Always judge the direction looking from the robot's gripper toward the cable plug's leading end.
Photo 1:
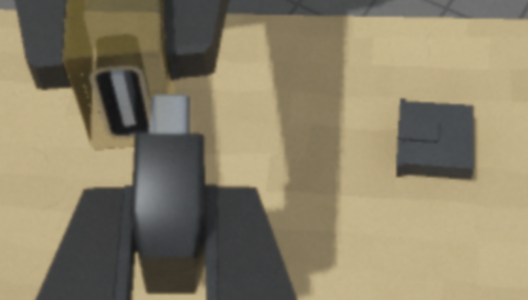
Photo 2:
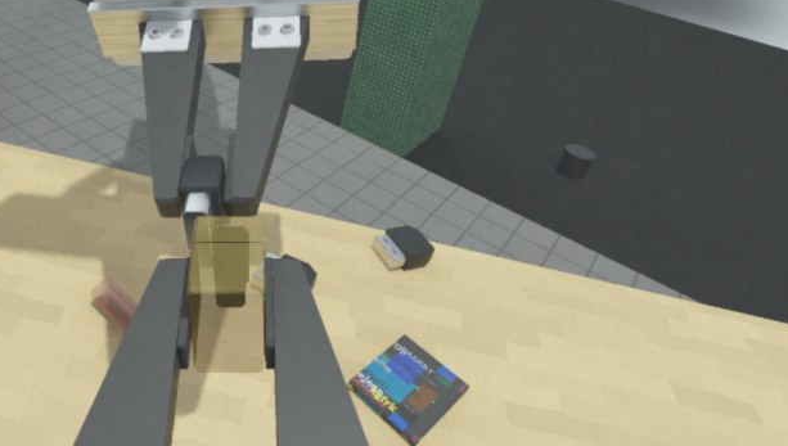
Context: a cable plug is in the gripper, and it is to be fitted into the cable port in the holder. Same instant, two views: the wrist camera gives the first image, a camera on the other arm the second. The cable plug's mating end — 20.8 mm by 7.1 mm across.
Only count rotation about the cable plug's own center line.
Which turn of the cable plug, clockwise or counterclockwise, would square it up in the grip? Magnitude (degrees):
0.0°
